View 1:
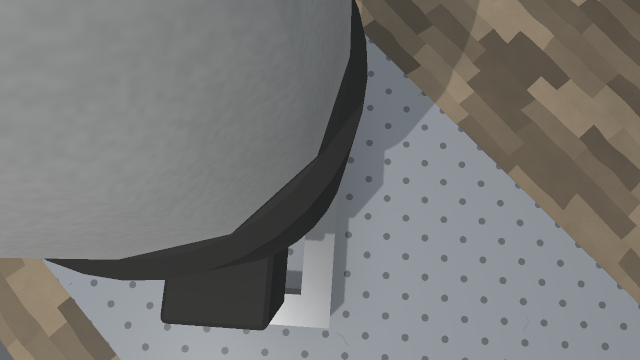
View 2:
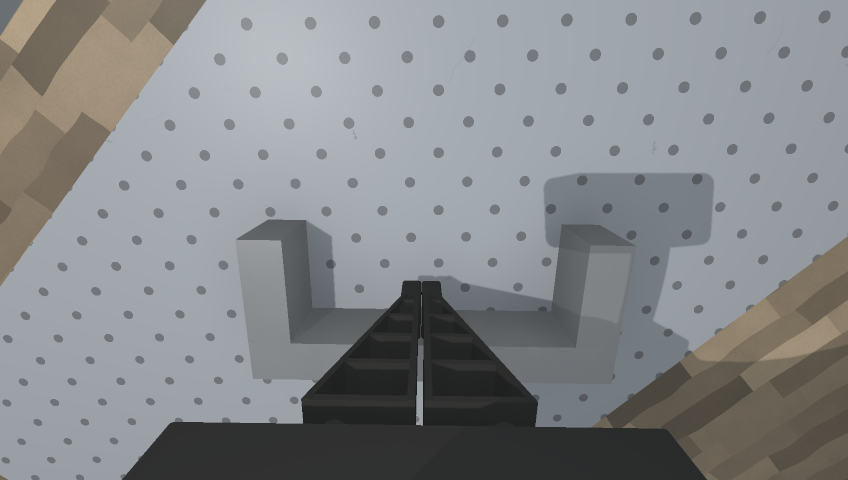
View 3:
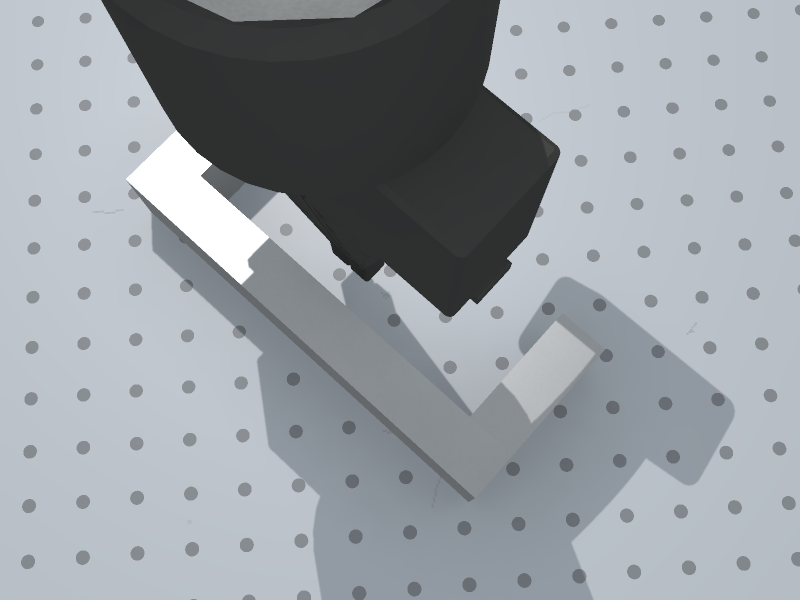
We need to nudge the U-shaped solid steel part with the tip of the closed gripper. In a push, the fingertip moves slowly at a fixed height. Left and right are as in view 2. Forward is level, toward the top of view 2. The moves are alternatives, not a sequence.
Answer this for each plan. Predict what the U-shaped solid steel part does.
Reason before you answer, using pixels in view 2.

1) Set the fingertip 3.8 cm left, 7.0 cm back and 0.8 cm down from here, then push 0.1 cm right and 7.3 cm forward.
Center of mass: (432, 320)
Path: (348, 408) to (342, 276)
Looking along the push, its line passes 4.2 cm left of the center of mass.
Pushing on the left turns it clockwise.
Answer: It slides, and turns clockwise by about 25° (seen from above).

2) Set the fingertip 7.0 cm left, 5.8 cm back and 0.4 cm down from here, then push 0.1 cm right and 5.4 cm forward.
Center of mass: (432, 320)
Path: (280, 394) to (269, 293)
Looking along the push, its line passes 7.4 cm left of the center of mass.
Pushing on the left turns it clockwise.
Answer: It slides, and turns clockwise by about 15° (seen from above).

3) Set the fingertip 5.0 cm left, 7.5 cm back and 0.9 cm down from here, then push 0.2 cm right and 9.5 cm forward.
Center of mass: (432, 320)
Path: (326, 415) to (314, 239)
Looking along the push, its line passes 5.4 cm left of the center of mass.
Pushing on the left turns it clockwise.
Answer: It slides, and turns clockwise by about 30° (seen from above).

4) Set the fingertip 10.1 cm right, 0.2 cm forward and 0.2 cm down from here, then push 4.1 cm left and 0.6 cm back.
Center of mass: (432, 320)
Path: (650, 284) to (556, 297)
Looking along the push, its line passes 0.3 cm right of the center of mass.
That leaves almost no lever to turn it.
Answer: It slides along with almost no turn.

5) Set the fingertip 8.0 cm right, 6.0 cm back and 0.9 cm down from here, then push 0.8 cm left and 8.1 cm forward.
Center of mass: (432, 320)
Path: (578, 391) to (581, 238)
Looking along the push, its line passes 7.0 cm right of the center of mass.
Pushing on the right turns it counterclockwise.
Answer: It slides, and turns counterclockwise by about 30° (seen from above).

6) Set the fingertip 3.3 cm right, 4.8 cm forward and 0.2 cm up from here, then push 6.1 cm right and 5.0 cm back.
Center of mass: (432, 320)
Path: (504, 182) to (637, 297)
Looking along the push, its line passes 6.6 cm left of the center of mass.
Pushing on the left turns it clockwise.
Answer: It slides, and turns clockwise by about 25° (seen from above).

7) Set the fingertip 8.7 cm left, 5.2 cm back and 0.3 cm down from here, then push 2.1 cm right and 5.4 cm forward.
Center of mass: (432, 320)
Path: (243, 385) to (275, 282)
Looking along the push, its line passes 7.2 cm left of the center of mass.
Pushing on the left turns it clockwise.
Answer: It slides, and turns clockwise by about 20° (seen from above).
